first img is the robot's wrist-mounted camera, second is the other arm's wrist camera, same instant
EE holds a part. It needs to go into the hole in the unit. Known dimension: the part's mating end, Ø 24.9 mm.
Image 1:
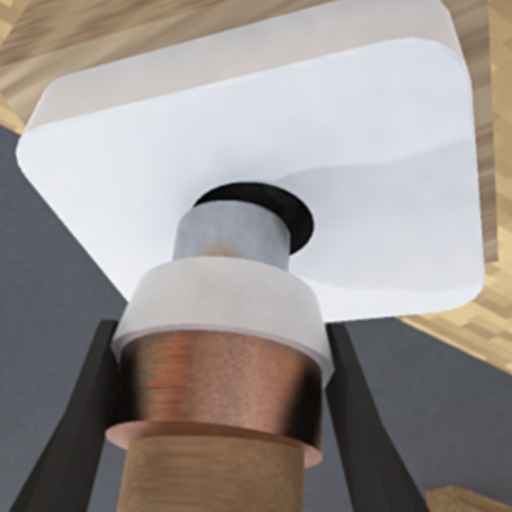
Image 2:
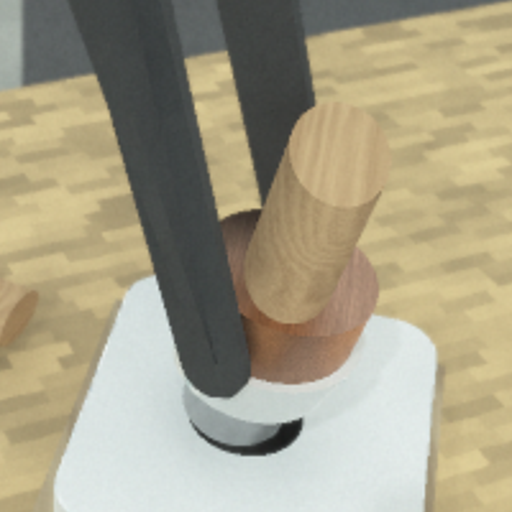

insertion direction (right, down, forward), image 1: [0.11, -0.73, 0.67]
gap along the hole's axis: 3.9 mm
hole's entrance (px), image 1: (251,225)
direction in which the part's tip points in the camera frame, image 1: [0.10, -0.82, 0.56]
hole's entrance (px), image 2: (245,413)

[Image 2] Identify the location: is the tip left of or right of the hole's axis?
left

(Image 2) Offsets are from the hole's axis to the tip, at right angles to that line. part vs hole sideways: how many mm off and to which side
3.5 mm, left
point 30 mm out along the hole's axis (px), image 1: (241,343)

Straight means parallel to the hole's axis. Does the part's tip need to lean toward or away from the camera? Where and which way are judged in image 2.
It needs to lean toward the camera.

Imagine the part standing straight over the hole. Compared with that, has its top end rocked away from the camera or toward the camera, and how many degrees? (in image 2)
Toward the camera, 3 degrees.
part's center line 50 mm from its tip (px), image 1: (210,477)
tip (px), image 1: (233,230)
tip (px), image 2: (231,407)
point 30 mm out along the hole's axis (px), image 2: (265,320)
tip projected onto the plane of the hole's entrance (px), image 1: (234,217)
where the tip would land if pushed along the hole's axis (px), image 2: (229,418)

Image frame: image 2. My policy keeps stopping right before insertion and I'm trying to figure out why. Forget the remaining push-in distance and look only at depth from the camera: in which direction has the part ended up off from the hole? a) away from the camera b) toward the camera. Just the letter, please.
b

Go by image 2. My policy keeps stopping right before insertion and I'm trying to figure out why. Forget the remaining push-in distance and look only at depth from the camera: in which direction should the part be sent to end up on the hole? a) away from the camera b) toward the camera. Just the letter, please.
a

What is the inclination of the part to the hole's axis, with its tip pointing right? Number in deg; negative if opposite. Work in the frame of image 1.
-1
